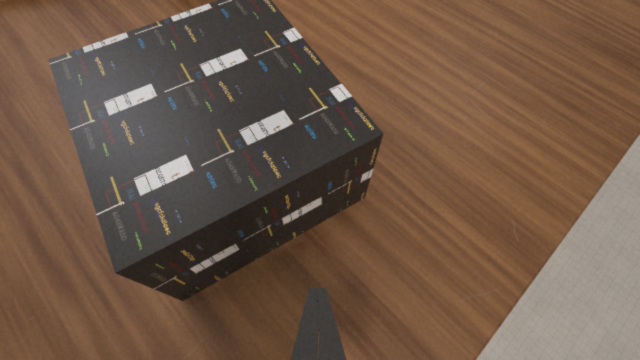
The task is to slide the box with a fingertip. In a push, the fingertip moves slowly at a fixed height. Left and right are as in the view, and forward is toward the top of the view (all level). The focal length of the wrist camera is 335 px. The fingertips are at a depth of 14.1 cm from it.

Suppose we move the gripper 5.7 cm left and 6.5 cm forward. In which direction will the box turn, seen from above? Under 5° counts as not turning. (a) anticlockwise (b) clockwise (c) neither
b
